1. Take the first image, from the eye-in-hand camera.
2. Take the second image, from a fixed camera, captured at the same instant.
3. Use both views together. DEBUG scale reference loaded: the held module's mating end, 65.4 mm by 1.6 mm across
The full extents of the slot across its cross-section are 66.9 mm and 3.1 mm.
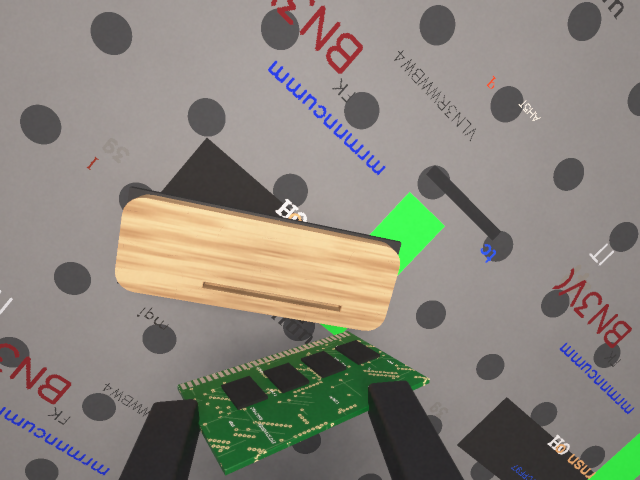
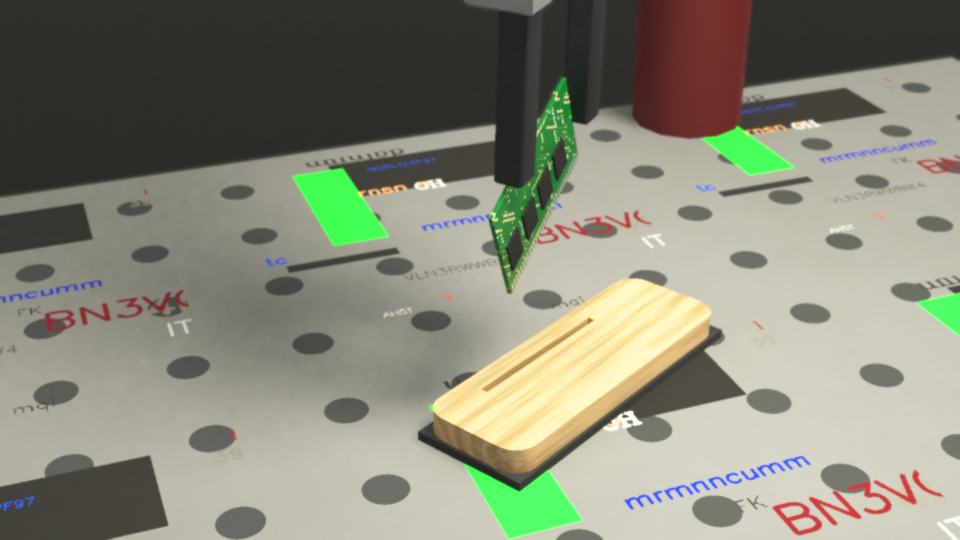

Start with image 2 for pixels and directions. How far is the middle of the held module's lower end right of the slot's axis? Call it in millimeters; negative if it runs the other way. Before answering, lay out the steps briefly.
Leading end at (544, 223), slot at (540, 352)
Gap along the axis ≈ 55.3 mm
Pushed straight in, it lands at (540, 352)
Its miss has a component of 0.9 px right
Scale that way ≈ 2.61 px/mm
Offset = 0.9 / 2.61 = 0.3 mm
So: 0.3

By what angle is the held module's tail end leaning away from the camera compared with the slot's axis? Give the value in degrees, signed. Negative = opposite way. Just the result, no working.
-25

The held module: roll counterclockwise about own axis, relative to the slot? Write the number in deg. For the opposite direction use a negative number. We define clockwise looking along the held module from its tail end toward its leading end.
14

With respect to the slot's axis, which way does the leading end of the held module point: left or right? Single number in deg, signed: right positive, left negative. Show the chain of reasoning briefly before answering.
Leading end at (544, 223)
20 mm back along its center line: (536, 188)
If it were straight, that would be at (545, 173)
The difference has a component of 7.8 px left
At about 2.83 px/mm, that's 7.8 / 2.83 = 2.8 mm
Its tail end leans asin(2.8 / 20) = 8° that way, so its leading end points right
So: 8
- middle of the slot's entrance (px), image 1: (273, 297)
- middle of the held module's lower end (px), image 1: (272, 356)
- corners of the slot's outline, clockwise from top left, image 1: (203, 282), (341, 306), (340, 312), (202, 288)
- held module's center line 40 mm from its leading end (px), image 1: (336, 414)
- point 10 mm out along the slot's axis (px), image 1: (273, 305)
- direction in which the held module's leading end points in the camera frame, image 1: [-0.53, -0.16, 0.83]
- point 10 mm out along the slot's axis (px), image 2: (540, 330)
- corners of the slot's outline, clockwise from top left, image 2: (480, 388), (588, 316), (594, 319), (487, 391)
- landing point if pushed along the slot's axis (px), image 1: (272, 297)
